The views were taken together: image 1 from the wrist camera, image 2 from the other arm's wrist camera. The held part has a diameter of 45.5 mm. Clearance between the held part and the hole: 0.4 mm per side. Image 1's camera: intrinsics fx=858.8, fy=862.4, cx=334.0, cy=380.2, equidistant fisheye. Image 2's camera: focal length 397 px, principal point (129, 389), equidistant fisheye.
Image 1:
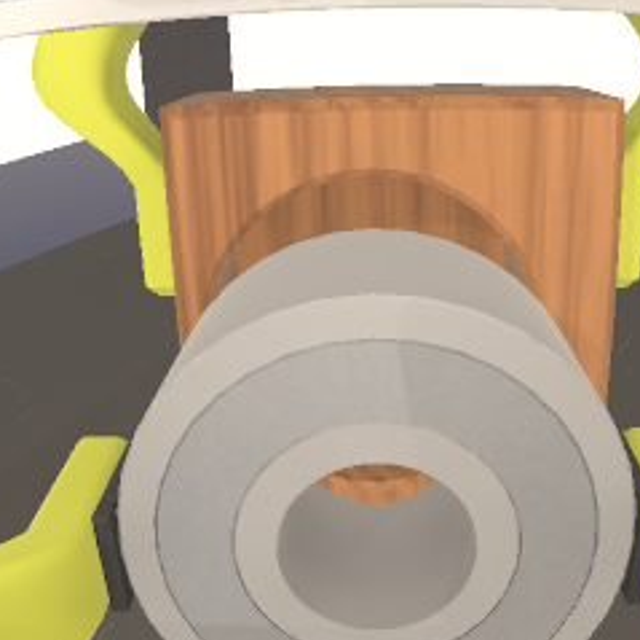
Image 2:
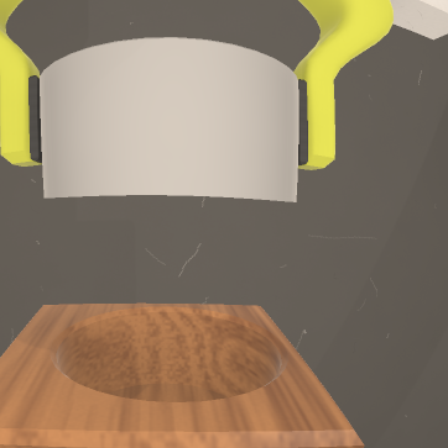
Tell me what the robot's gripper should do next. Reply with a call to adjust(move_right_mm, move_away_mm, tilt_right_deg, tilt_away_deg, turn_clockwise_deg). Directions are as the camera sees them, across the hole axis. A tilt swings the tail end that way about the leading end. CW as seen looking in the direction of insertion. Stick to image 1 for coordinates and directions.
adjust(-0.2, 0.1, 0, 0, 0)
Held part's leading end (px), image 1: (375, 435)
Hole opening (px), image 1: (372, 341)
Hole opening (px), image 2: (169, 341)
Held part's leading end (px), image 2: (169, 193)
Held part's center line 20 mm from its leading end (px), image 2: (168, 90)
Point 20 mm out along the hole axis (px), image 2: (170, 244)
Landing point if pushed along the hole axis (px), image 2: (168, 341)
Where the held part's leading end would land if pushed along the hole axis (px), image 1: (373, 340)

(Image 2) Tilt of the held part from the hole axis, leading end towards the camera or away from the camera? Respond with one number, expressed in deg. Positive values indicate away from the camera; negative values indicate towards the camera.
0
